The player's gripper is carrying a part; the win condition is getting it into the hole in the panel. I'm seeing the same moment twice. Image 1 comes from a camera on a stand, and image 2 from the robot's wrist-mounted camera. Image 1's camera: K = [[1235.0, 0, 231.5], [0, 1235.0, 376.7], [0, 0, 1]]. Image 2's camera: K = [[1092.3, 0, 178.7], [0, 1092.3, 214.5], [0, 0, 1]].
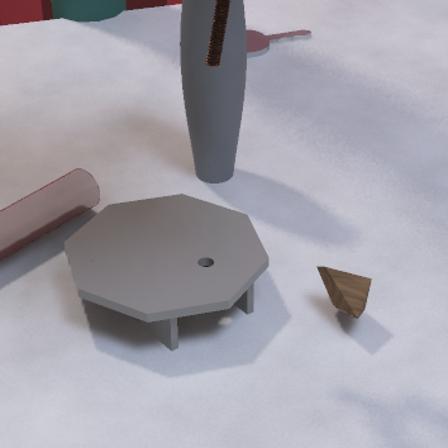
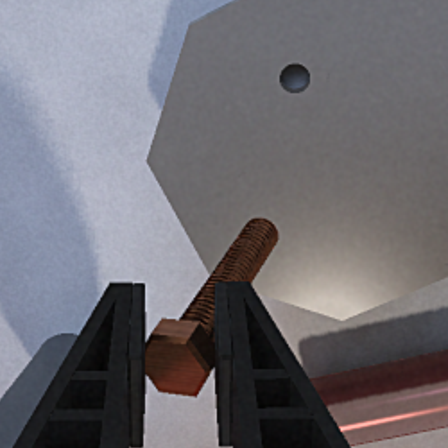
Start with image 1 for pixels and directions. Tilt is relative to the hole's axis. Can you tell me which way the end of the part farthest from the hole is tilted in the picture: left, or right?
Right

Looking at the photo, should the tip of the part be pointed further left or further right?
It should be pointed further right.

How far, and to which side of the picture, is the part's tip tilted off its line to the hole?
10.3° to the left

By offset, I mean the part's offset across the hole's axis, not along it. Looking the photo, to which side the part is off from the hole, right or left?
Right

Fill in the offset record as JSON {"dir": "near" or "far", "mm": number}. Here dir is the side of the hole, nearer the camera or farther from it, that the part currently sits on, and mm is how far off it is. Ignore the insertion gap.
{"dir": "far", "mm": 3.5}

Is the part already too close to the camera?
No

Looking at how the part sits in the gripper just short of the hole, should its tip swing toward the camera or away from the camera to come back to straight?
Its tip should swing 13.5° away from the camera.

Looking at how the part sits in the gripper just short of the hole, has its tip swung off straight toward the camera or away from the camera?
Its tip has swung 13.5° toward the camera.
